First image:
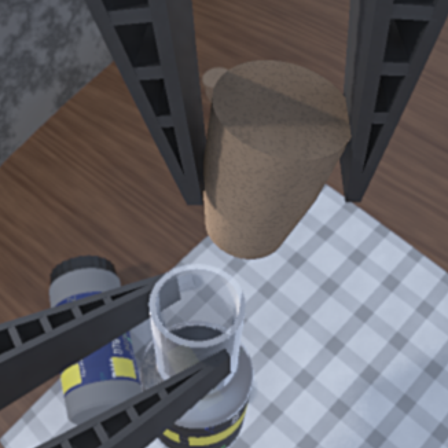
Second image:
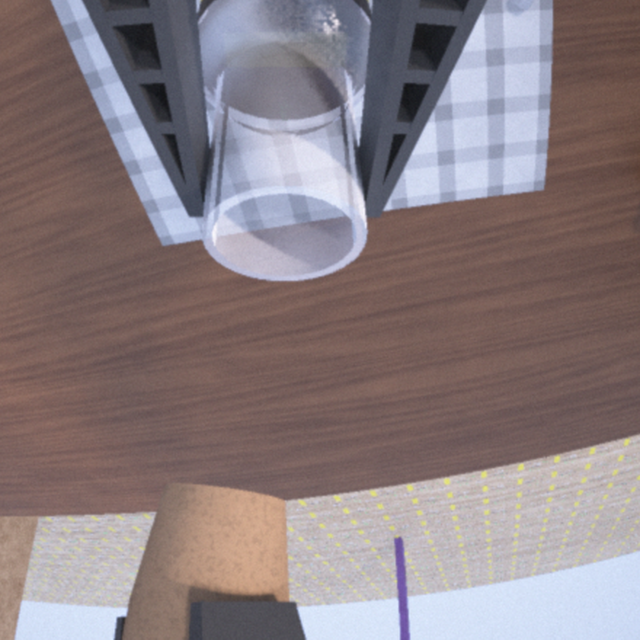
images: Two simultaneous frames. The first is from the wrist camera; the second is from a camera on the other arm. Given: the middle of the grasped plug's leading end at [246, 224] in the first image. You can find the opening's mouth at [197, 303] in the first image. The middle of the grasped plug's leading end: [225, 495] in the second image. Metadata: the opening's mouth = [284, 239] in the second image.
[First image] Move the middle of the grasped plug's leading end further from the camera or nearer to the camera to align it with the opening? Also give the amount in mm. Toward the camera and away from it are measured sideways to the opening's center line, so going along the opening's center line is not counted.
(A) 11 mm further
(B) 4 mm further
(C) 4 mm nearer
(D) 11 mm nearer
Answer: B
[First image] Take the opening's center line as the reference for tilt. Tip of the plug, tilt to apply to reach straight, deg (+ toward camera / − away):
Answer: 4°
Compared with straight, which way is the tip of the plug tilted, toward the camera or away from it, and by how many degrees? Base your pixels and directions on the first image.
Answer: Away from the camera, 4°
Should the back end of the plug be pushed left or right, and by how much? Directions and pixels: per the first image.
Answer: Left, 5°
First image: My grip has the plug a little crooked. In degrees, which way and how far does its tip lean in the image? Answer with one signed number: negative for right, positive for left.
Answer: 5°
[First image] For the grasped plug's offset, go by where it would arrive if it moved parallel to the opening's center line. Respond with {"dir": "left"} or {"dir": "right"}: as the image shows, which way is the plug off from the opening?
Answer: {"dir": "right"}
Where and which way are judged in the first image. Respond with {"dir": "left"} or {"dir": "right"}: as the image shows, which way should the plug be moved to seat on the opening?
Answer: {"dir": "left"}
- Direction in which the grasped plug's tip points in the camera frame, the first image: [-0.24, 0.49, 0.84]
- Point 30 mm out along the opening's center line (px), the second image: [284, 383]
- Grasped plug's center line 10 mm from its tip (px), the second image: [217, 550]
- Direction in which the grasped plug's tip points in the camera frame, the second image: [0.11, -0.89, 0.45]
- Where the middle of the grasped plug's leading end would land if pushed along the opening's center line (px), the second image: [234, 260]
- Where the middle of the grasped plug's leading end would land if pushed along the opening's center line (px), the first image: [233, 316]
